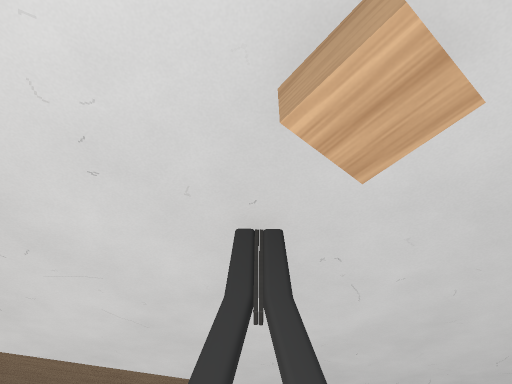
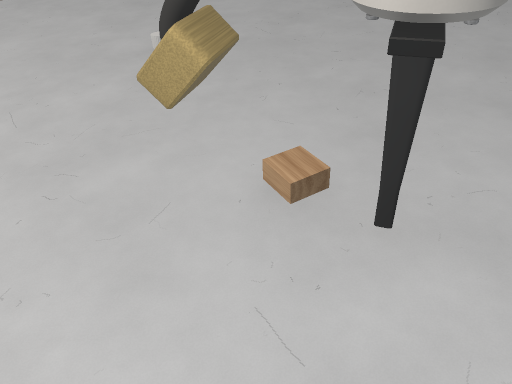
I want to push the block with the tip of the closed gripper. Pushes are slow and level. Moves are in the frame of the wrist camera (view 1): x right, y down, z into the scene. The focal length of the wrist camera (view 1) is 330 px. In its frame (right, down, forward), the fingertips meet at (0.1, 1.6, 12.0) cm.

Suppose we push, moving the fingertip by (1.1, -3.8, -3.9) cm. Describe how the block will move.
It slides, and turns clockwise by about 20° (seen from above).
